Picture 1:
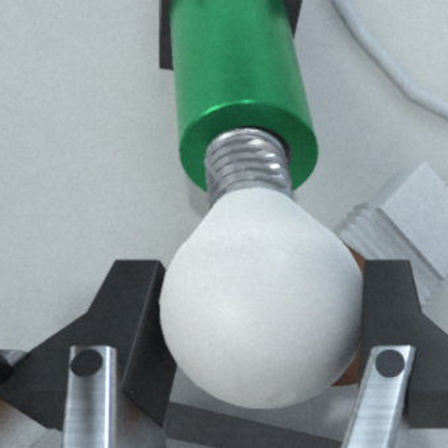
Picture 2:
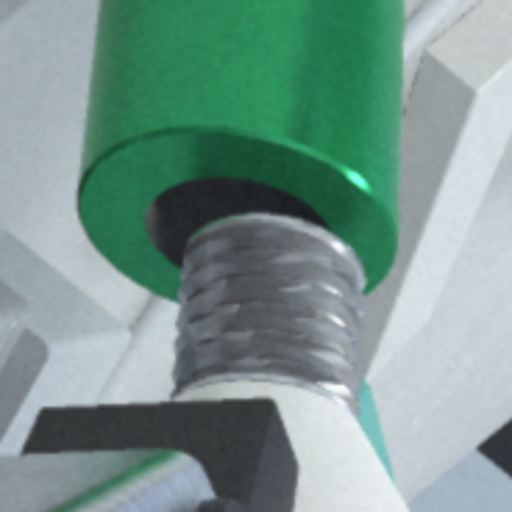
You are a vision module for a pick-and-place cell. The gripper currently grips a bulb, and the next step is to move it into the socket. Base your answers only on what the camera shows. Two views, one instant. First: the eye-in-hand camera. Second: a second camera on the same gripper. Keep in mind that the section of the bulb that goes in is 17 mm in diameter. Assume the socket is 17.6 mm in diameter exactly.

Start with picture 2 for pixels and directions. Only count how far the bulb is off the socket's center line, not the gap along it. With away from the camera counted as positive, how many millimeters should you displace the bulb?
1.8 mm
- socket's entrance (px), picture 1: [251, 157]
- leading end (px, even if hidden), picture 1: [245, 157]
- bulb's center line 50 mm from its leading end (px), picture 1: [276, 366]
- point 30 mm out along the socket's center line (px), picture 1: [268, 266]
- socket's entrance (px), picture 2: [241, 237]
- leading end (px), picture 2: [275, 265]
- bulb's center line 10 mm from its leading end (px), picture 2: [269, 359]
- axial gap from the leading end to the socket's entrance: 3.8 mm
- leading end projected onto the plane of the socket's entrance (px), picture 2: [277, 231]
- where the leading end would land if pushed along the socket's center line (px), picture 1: [244, 145]
